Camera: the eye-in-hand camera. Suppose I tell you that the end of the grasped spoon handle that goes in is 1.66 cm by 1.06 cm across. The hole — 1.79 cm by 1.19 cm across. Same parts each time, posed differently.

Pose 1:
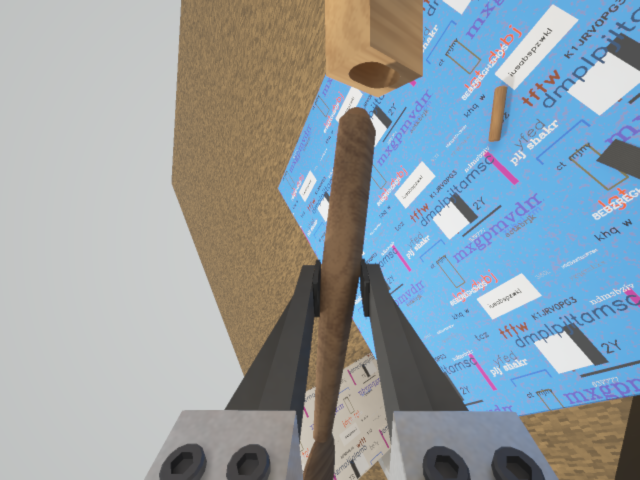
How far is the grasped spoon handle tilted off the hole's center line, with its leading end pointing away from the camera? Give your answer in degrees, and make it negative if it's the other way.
+7.4
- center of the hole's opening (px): x=374, y=76
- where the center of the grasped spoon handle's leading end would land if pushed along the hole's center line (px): x=358, y=84

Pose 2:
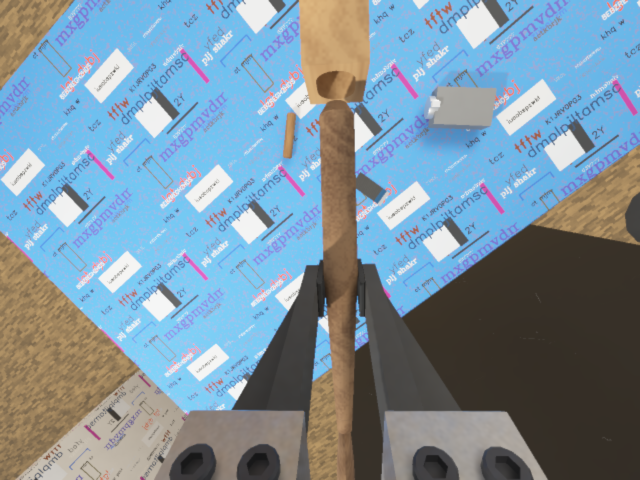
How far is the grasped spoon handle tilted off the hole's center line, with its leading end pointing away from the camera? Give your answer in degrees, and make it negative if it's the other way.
0.0
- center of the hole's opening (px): x=335, y=86
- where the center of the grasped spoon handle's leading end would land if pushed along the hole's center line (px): x=335, y=86

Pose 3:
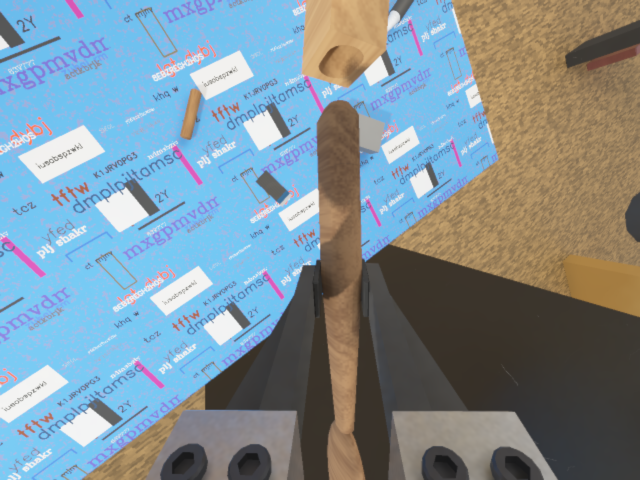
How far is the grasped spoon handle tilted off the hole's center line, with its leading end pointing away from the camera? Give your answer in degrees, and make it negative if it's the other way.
-2.7
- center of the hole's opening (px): x=340, y=63
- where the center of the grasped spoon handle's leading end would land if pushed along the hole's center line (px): x=339, y=54

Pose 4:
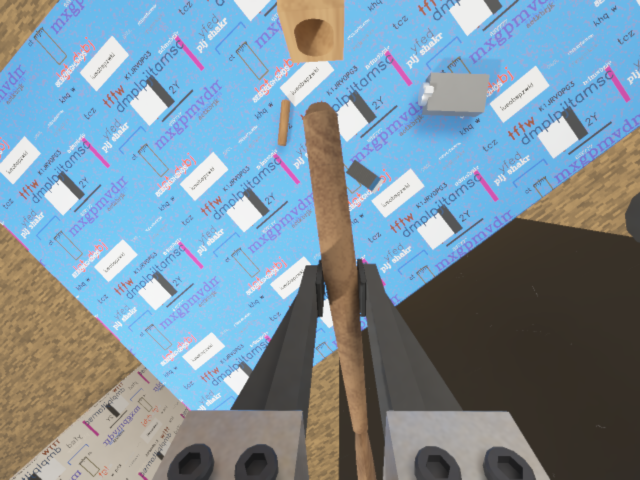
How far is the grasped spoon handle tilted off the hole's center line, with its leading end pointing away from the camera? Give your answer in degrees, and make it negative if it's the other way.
+0.6
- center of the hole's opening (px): x=314, y=39
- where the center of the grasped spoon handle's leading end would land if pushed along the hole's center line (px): x=317, y=35

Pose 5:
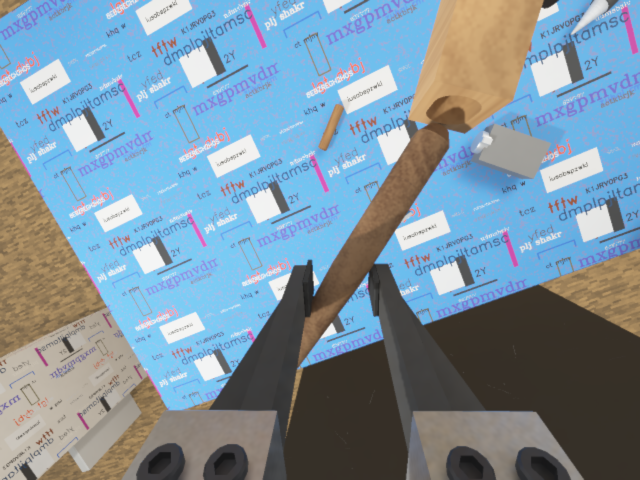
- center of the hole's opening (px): x=451, y=111
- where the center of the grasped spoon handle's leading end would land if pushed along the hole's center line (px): x=439, y=123

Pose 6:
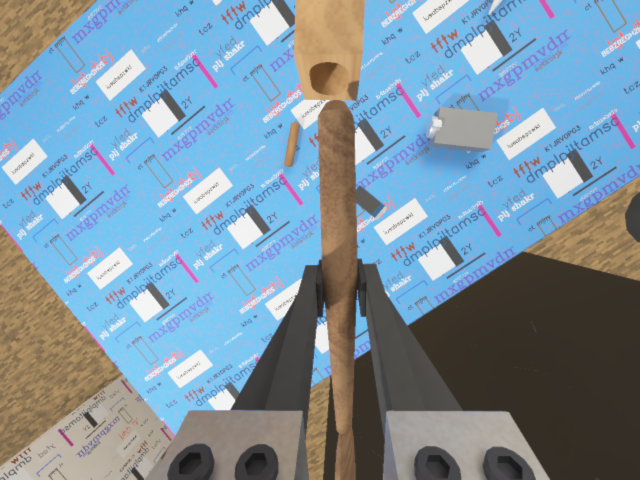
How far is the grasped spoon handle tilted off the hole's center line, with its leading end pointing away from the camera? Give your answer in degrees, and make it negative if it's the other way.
-3.3
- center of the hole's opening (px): x=329, y=80
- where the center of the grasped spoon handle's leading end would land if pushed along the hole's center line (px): x=337, y=81

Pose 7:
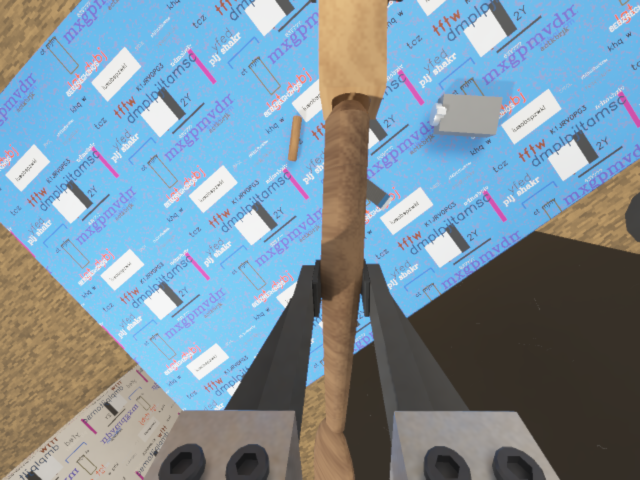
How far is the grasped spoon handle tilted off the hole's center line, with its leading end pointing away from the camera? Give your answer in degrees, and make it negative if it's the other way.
-0.2
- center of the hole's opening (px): x=350, y=105
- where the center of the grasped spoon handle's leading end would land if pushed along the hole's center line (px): x=347, y=103

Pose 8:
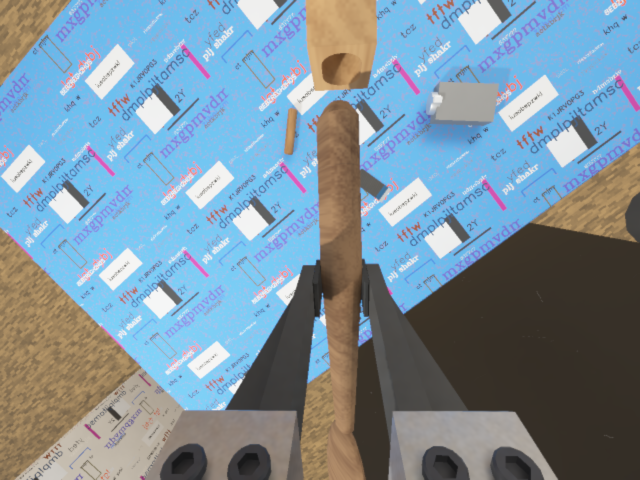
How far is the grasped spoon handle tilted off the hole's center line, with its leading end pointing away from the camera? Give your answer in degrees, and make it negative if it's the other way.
0.0
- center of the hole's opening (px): x=341, y=70
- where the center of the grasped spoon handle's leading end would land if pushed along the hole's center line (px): x=335, y=72
